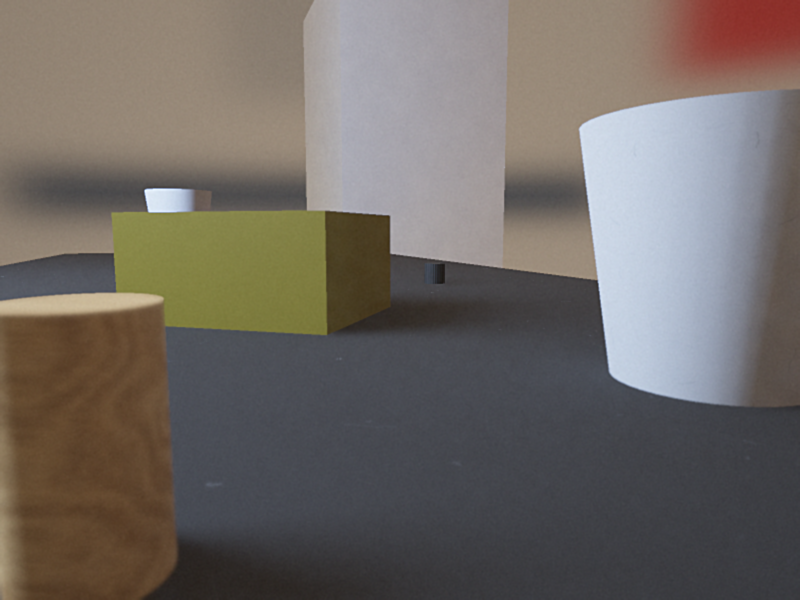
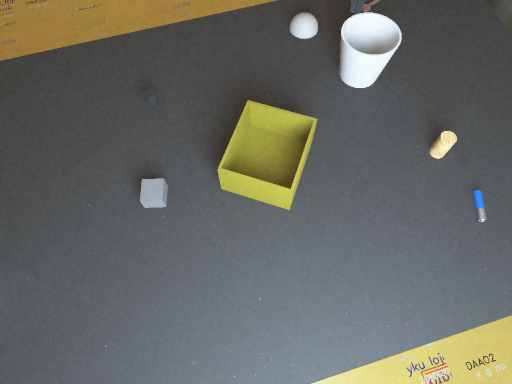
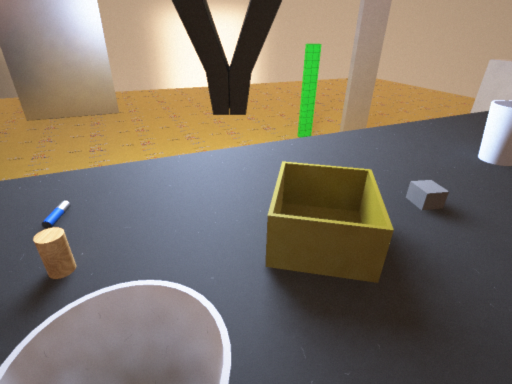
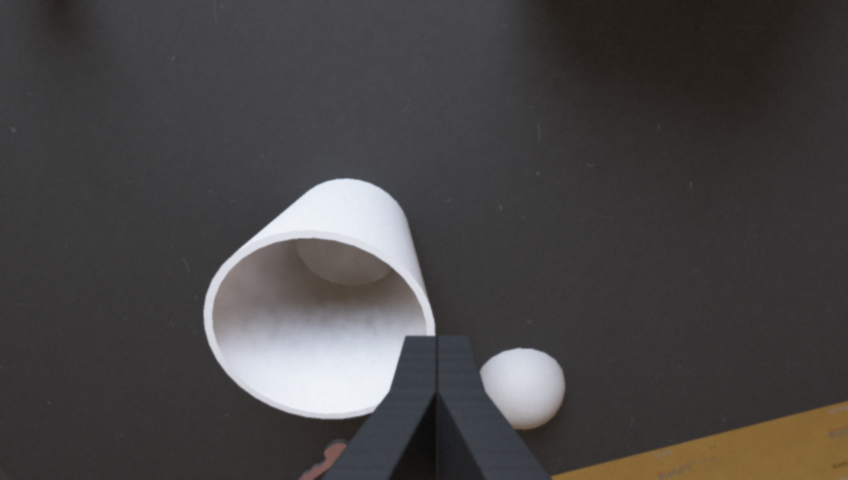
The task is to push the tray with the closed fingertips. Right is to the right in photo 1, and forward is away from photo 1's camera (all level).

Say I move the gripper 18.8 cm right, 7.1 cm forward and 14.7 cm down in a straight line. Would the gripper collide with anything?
No
